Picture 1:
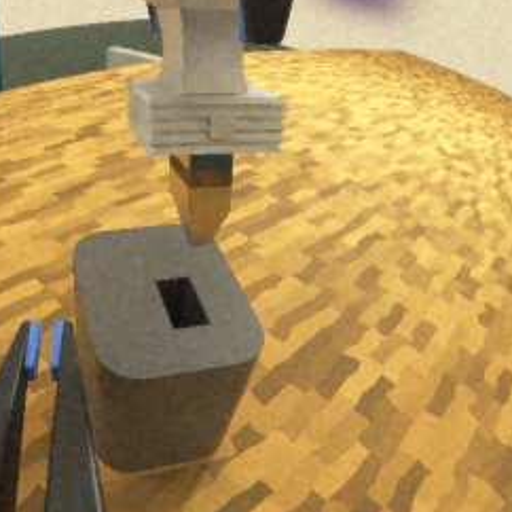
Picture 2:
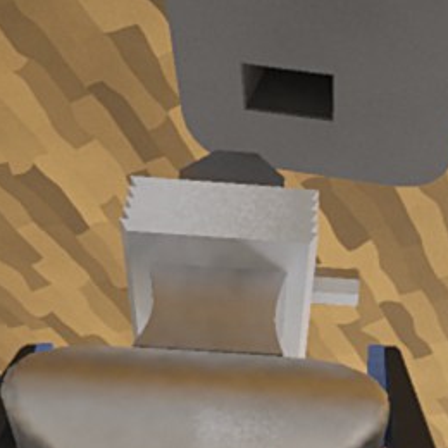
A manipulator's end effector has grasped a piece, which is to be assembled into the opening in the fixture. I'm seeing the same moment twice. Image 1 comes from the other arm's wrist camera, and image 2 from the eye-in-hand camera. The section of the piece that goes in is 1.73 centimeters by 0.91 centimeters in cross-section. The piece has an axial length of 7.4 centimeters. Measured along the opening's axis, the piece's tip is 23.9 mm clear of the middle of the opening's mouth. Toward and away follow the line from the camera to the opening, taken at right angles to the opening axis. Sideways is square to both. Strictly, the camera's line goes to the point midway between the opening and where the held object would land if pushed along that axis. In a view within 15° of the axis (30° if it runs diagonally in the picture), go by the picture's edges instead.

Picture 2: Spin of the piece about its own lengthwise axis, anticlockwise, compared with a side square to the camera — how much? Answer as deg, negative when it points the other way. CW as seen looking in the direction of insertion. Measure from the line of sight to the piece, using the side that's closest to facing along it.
5

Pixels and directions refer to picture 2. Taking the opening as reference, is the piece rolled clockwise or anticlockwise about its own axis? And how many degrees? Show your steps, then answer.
Across its tip, its midline runs from (216, 158) to (257, 162)
Matched to the opening, that would run from (216, 160) to (257, 160)
So it's rolled about 5° clockwise
Answer: clockwise, 5°

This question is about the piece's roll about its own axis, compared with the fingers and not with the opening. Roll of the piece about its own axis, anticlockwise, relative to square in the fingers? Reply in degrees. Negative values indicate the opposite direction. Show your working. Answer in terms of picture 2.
Across its tip, its midline runs from (216, 158) to (257, 162)
Square in the fingers, that would run from (216, 160) to (257, 160)
So it's rolled about 5° clockwise
Answer: -5

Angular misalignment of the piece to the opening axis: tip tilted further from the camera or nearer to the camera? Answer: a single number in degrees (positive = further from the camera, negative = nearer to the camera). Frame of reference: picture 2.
7

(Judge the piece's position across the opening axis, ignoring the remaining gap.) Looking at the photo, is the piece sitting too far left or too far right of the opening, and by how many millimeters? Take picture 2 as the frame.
Too far left, 3.2 mm

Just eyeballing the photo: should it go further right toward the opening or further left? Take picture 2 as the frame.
It should go further right.

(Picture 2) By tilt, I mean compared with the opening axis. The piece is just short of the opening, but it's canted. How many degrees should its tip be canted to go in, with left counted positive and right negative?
-11°

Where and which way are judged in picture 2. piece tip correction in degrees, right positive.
11
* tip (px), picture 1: (196, 239)
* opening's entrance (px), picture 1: (181, 301)
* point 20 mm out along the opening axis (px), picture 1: (192, 243)
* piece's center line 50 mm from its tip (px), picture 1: (200, 15)
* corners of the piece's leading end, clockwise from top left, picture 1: (184, 233), (199, 231), (208, 245), (192, 246)
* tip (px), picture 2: (236, 160)
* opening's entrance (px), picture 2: (287, 92)
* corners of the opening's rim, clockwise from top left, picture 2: (242, 64), (332, 76), (331, 119), (245, 108)
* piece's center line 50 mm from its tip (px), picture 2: (209, 375)
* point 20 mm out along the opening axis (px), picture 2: (260, 153)
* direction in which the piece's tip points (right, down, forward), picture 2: [0.01, -0.75, 0.66]
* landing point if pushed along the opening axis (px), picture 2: (271, 87)
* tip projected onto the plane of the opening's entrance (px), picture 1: (182, 310)

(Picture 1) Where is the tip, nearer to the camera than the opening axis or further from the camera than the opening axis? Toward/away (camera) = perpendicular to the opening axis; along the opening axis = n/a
nearer

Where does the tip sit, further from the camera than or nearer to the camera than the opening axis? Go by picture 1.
nearer
